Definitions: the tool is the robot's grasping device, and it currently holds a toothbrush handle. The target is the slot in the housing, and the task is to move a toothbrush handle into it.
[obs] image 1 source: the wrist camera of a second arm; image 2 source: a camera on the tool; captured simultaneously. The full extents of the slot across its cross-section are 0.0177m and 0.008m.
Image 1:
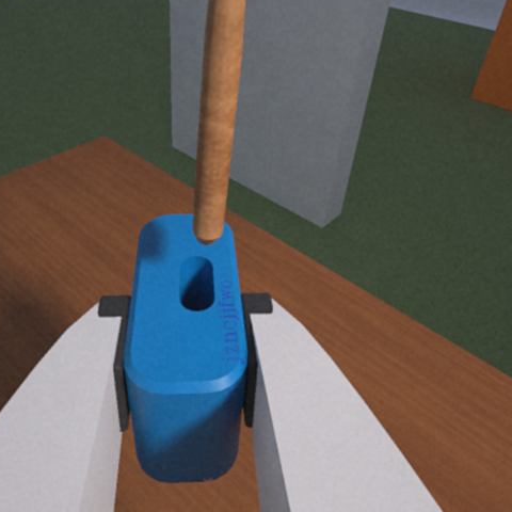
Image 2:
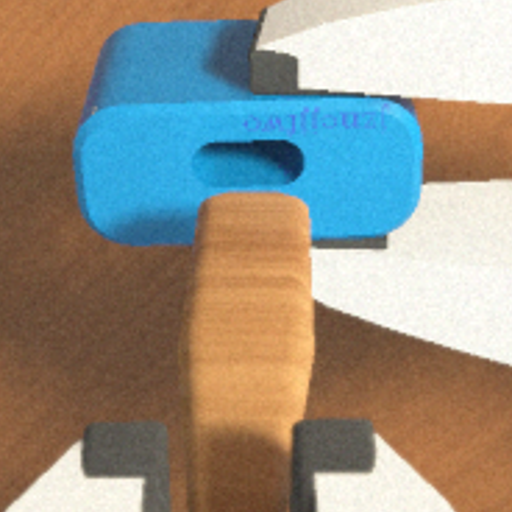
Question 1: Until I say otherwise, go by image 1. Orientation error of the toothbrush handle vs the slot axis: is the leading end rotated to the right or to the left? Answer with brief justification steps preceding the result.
Leading end at (206, 230)
30 mm back along its center line: (217, 97)
If it were straight, that would be at (208, 98)
The difference has a component of 9.2 px to the right
At about 5.66 px/mm, that's 9.2 / 5.66 = 1.6 mm
Its tail end leans asin(1.6 / 30) = 3° that way, so its leading end points to the left
=> Left
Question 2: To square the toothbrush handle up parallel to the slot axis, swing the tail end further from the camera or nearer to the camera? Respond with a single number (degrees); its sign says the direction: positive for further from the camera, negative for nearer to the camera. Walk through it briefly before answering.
Leading end at (206, 230)
30 mm back along its center line: (217, 97)
If it were straight, that would be at (208, 98)
The difference has a component of 1.6 px further from the camera
At about 2.35 px/mm, that's 1.6 / 2.35 = 0.7 mm
Its tail end leans asin(0.7 / 30) = 1° that way, so its leading end points nearer to the camera
=> -1
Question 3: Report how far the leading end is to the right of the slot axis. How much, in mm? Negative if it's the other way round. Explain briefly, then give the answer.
Leading end at (206, 230), slot at (196, 282)
Gap along the axis ≈ 16.2 mm
Pushed straight in, it lands at (205, 284)
Its miss has a component of 8.6 px to the right
Scale that way ≈ 4.33 px/mm
Offset = 8.6 / 4.33 = 2.0 mm
=> 2.0
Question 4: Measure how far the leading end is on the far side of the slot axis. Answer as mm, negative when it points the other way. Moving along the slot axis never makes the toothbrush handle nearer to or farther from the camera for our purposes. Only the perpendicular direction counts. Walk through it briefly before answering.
Image 1: leading end at (206, 230), slot at (196, 282)
Image 2: leading end at (254, 202), slot at (248, 163)
Let g be the gap along the axis, d the offset away from image 1's camera, and s the offset to the right in image 1
s ≈ 2.0 mm
In image 1 it looks 10.7 mm out along the axis: 0.7 g + 0.71 d - 0.01 s = 10.7
In image 2 it looks 0.9 mm across the axis (right is positive): -1.0 d - 0.02 s = 0.9
Solving: g = 16.3 mm, d = -0.9 mm
=> -0.9
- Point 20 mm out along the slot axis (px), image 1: (197, 213)
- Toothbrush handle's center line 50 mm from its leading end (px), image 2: (243, 404)
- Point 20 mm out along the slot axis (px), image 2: (247, 228)
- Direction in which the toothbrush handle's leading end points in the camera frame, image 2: [-0.01, -0.43, 0.90]
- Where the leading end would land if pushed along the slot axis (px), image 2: (254, 152)
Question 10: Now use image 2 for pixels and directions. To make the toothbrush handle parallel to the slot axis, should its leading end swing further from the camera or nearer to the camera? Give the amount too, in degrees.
Nearer, 3 degrees
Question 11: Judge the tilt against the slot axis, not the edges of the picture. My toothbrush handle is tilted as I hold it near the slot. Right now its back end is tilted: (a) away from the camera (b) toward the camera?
b
